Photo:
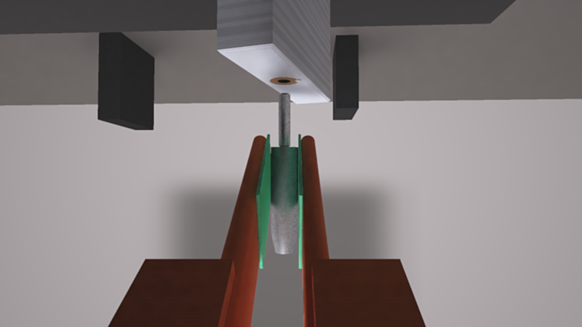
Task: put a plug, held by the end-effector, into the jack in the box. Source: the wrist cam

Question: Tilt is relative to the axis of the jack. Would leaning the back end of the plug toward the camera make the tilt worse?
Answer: No

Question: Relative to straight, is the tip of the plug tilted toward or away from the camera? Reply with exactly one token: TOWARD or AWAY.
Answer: TOWARD

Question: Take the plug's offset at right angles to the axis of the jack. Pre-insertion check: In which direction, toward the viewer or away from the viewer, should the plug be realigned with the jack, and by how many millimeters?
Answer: Toward the viewer, 2.0 mm

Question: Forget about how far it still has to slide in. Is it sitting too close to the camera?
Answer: No
